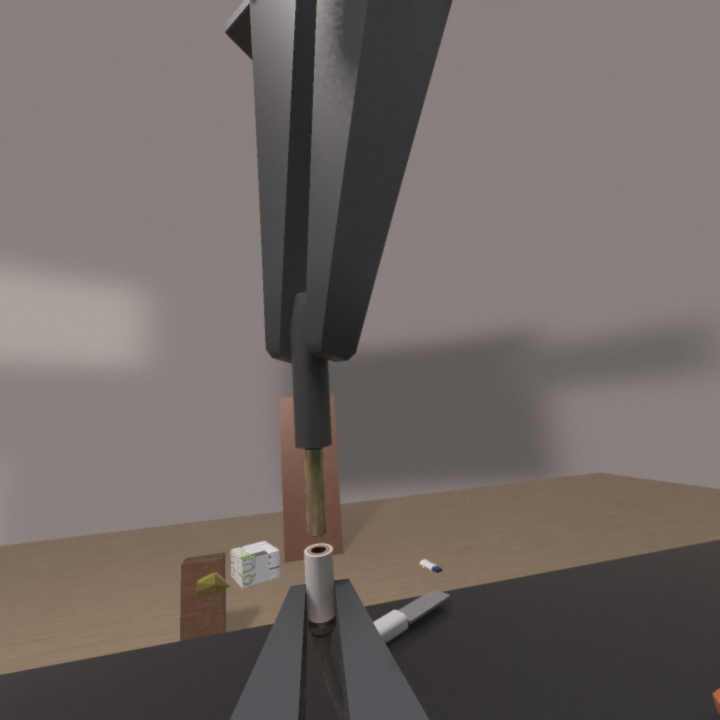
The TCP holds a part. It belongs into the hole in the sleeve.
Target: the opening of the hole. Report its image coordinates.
(318, 549)
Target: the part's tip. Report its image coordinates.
(317, 534)
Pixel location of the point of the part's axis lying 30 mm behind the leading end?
(311, 387)
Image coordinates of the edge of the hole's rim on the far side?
(318, 546)
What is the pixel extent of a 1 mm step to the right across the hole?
3.2
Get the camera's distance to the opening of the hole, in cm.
12.7 cm
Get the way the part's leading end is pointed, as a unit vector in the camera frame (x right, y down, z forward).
[0.05, 1.00, -0.07]
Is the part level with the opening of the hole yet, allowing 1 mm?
no
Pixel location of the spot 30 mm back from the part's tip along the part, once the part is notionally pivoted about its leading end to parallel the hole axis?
(310, 387)
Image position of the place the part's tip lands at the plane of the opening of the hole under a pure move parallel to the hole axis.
(322, 642)
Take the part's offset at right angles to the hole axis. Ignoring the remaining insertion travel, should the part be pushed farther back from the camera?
Yes.
